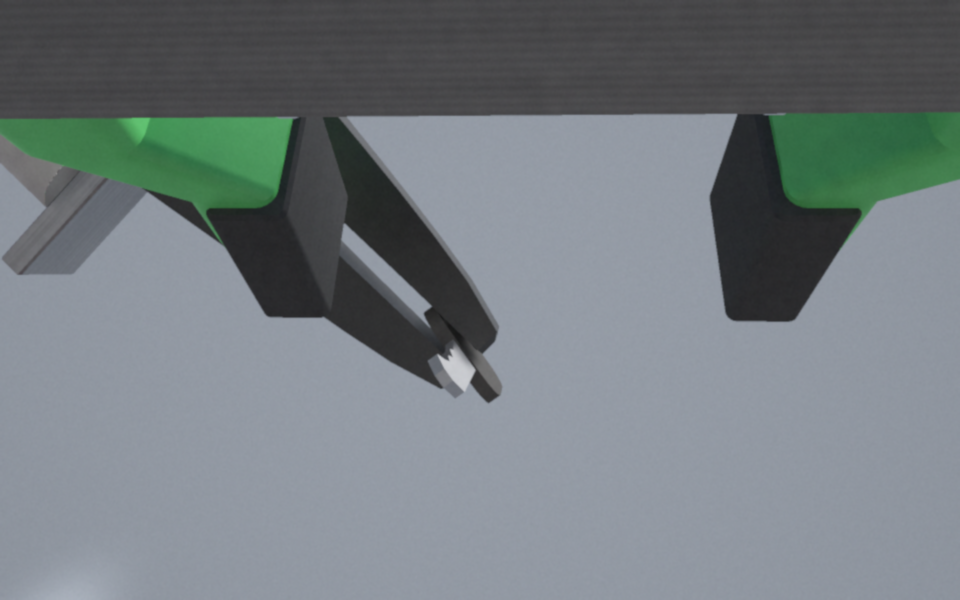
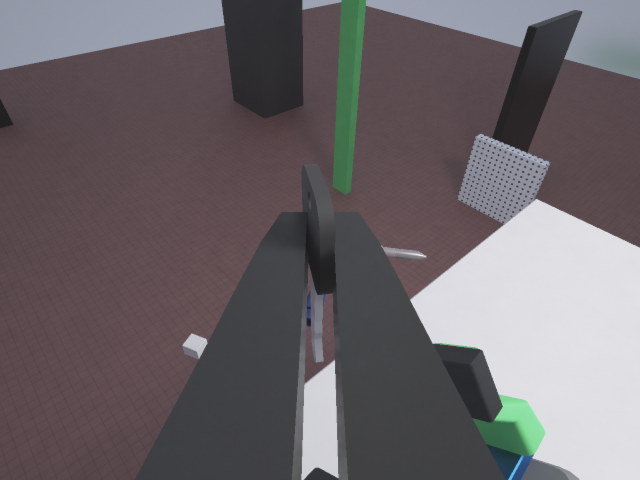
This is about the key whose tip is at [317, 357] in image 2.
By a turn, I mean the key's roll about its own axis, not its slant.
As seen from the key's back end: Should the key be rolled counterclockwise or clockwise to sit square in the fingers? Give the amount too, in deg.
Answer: Clockwise, 10.2°
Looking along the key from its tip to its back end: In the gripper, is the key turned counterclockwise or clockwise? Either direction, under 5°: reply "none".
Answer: Clockwise
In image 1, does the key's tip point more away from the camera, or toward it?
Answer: Toward
